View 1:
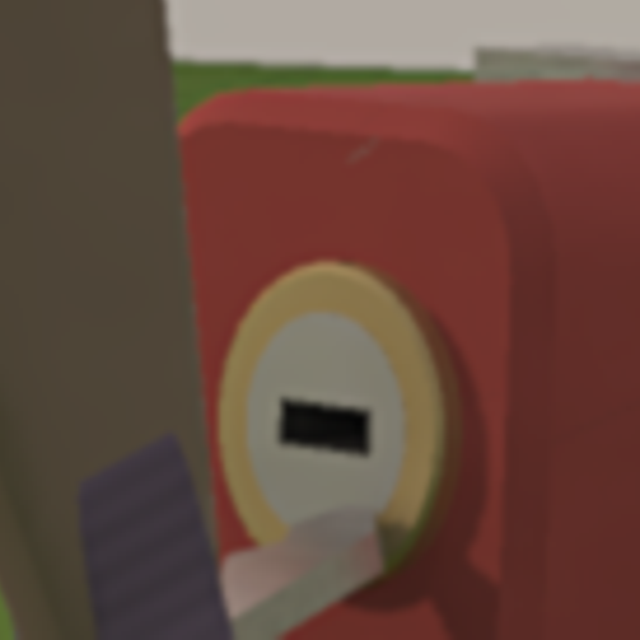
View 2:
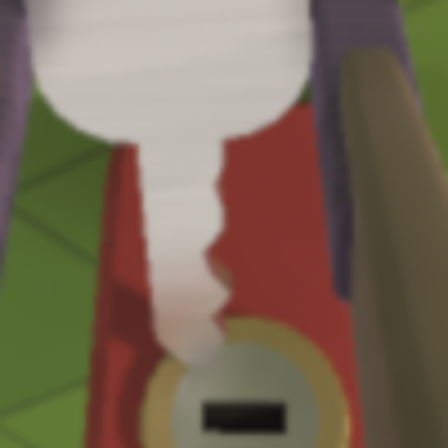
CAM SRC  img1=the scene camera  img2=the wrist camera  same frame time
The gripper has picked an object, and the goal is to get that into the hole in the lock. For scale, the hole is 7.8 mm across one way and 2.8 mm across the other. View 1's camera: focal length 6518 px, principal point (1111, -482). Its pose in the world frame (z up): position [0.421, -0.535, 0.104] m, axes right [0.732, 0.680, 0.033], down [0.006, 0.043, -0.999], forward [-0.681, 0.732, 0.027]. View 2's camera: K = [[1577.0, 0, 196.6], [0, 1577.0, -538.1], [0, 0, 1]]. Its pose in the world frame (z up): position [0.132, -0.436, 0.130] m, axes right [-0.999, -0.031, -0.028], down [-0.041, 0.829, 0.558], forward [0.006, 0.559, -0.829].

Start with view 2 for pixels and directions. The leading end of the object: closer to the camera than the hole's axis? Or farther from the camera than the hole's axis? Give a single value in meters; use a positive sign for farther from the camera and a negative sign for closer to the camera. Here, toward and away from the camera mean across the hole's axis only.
+0.006
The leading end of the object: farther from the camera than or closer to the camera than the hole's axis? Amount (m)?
0.006 m farther
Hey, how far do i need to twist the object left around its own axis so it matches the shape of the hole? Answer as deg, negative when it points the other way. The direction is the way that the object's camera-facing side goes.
+1
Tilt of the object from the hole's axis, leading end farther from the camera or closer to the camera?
closer
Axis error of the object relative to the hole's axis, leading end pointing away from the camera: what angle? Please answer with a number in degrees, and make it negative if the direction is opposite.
-19
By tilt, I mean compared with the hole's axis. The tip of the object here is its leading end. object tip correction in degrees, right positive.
-2
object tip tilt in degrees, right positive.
2
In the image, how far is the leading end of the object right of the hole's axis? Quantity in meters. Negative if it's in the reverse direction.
-0.004
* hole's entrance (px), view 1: (325, 427)
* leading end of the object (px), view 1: (364, 525)
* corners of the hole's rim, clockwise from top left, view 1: (280, 397), (372, 409), (370, 457), (278, 444)
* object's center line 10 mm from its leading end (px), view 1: (250, 596)
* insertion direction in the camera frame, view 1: [0.64, 0.04, 0.77]
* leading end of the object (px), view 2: (199, 354)
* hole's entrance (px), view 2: (244, 417)
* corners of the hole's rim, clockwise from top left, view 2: (202, 400), (286, 402), (287, 434), (201, 433)
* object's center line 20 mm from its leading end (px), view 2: (183, 174)
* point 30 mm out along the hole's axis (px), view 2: (241, 235)
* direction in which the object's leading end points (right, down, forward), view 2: [0.07, 0.96, 0.25]
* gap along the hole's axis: 0.001 m
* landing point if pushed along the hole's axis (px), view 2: (199, 357)
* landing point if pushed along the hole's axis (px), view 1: (372, 524)
